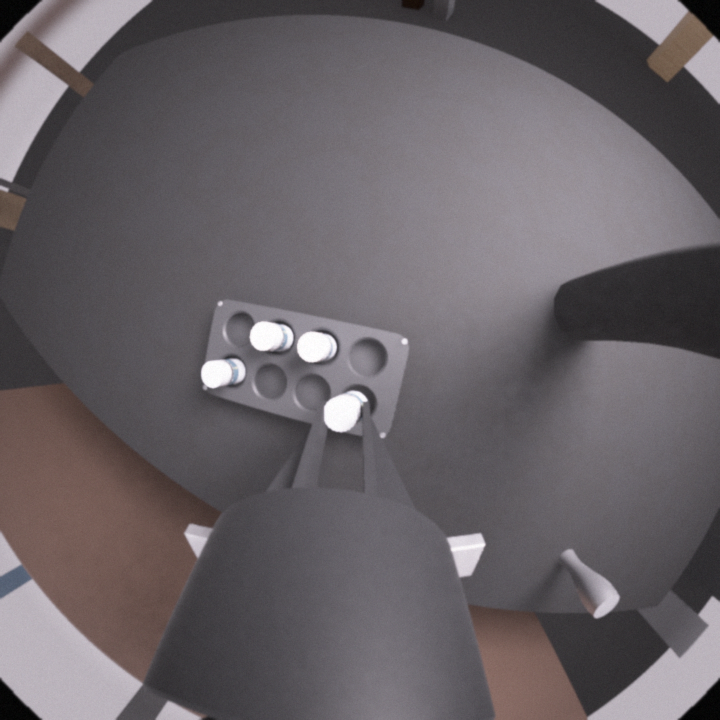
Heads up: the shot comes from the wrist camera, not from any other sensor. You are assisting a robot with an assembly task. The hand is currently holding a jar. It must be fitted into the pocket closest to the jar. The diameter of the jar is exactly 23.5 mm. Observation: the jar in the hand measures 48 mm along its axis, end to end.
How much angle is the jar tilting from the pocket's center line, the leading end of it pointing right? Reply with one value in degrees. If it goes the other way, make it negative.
5

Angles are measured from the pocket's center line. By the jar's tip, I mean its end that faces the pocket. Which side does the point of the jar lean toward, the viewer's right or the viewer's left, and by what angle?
The viewer's right, 5°

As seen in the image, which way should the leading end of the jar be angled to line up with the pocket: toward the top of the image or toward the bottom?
top

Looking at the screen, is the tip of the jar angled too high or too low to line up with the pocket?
Too low

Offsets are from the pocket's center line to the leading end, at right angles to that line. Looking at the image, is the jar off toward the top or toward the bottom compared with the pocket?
It's off toward the top of the image.

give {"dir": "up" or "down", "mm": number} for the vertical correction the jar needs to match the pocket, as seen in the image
{"dir": "down", "mm": 2.8}
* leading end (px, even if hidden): [354, 405]
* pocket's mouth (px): [356, 404]
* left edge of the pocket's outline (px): [339, 403]
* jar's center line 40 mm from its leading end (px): [342, 412]
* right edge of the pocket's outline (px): [375, 404]

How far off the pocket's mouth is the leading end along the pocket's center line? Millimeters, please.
Unclear from nearly end-on: roughly 13 to 40 mm. A side view would settle it.
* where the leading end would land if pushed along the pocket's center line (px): [356, 401]
